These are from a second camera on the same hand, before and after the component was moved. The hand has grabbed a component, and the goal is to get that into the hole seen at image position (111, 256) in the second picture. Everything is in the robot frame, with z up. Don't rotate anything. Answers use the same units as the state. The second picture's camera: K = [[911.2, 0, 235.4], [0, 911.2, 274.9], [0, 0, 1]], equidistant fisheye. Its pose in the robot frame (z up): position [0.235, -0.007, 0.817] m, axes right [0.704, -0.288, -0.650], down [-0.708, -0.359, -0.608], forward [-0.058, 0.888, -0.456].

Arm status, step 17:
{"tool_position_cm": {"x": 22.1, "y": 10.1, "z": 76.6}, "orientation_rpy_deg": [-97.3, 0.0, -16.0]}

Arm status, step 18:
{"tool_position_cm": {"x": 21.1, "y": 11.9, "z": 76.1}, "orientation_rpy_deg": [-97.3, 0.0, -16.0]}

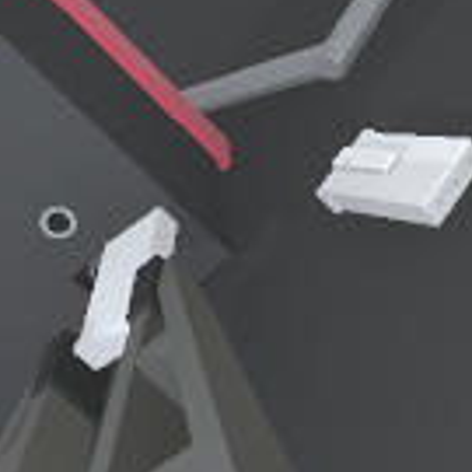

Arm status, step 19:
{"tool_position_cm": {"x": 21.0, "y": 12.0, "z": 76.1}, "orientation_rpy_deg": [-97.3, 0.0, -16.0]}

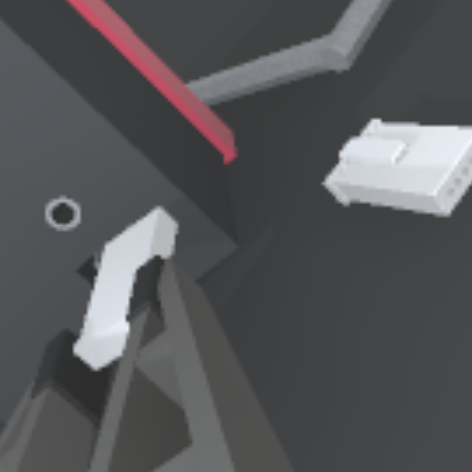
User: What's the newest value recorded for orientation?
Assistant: [-97.3, 0.0, -16.0]
